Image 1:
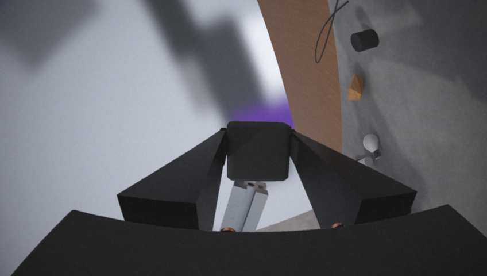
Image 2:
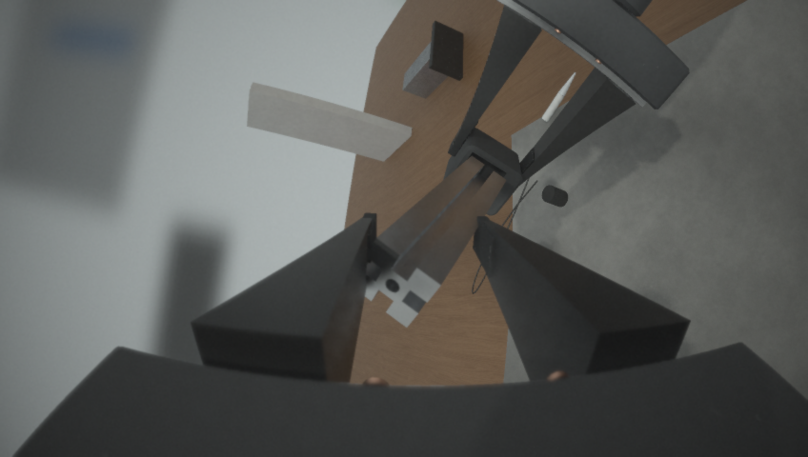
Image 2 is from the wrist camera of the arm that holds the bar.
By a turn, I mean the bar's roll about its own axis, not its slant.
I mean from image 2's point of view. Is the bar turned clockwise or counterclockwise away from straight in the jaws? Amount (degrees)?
26° clockwise
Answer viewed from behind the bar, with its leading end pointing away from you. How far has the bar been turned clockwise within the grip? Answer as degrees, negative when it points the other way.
26
